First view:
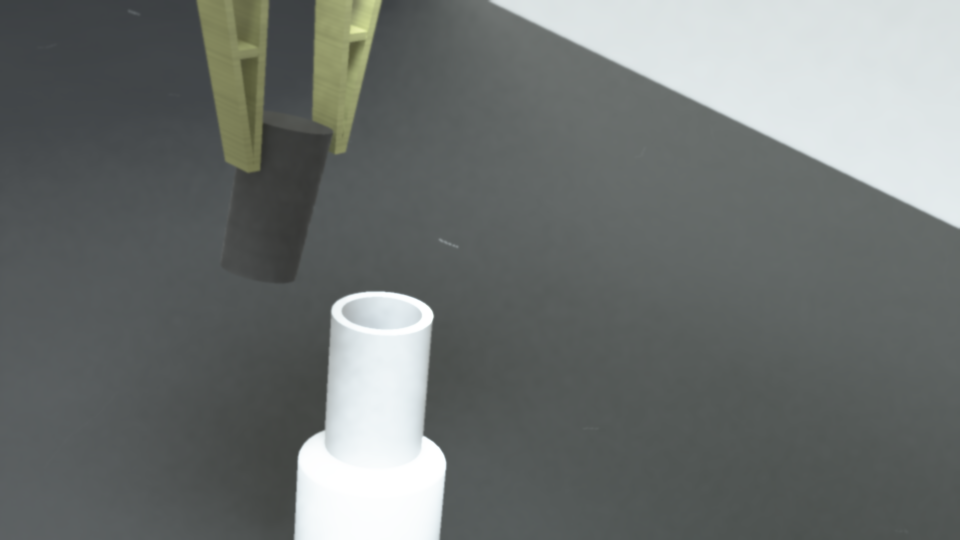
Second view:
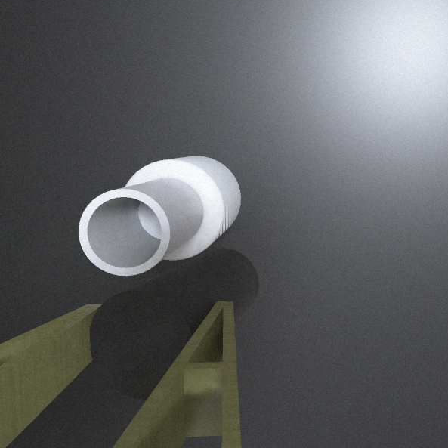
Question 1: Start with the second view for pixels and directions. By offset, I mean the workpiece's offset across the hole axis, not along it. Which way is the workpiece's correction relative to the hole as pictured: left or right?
Left

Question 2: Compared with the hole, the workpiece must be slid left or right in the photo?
Left

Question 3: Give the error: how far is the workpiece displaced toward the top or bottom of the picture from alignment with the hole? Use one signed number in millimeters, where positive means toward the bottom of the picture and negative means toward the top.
+11.3 mm

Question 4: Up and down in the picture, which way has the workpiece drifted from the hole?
Down

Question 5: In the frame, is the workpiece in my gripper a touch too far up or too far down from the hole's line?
down

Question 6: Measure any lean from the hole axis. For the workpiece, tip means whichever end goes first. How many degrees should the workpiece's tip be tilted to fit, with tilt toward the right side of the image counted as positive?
-13°

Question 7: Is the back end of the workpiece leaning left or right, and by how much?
Left, 13°

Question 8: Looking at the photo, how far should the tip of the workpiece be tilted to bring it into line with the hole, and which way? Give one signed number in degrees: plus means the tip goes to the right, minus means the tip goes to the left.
-13°
